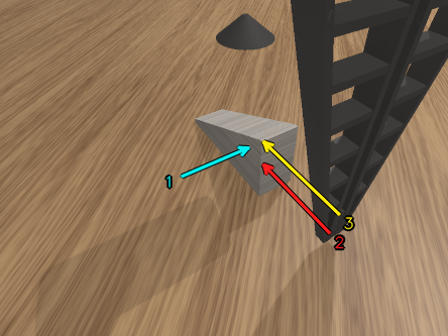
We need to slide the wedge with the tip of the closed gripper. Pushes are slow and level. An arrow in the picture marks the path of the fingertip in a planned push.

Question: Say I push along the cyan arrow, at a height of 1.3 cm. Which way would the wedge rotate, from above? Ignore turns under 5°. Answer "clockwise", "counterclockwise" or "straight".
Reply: counterclockwise
